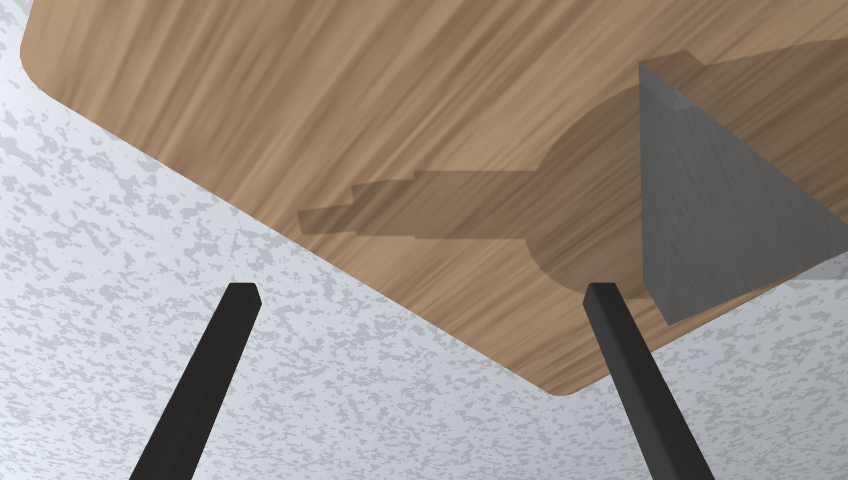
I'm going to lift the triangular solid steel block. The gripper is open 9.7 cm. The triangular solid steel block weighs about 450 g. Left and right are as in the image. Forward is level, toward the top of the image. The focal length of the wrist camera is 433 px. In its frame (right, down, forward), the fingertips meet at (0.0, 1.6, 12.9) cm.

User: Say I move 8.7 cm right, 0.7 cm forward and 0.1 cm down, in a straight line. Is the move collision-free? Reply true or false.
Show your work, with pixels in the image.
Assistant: Path of the gripper's tip: (422, 294) to (721, 275)
Height above the table: 3.4 cm to 3.3 cm
Nothing is in the way.
Answer: true

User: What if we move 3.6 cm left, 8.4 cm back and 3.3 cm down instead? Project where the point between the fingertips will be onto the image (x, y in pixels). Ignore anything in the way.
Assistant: (347, 371)

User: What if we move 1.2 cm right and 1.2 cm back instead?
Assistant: (459, 321)

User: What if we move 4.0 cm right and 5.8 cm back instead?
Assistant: (528, 402)

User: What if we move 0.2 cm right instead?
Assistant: (429, 294)

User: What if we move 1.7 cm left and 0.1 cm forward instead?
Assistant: (364, 293)

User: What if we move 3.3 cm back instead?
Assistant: (422, 362)
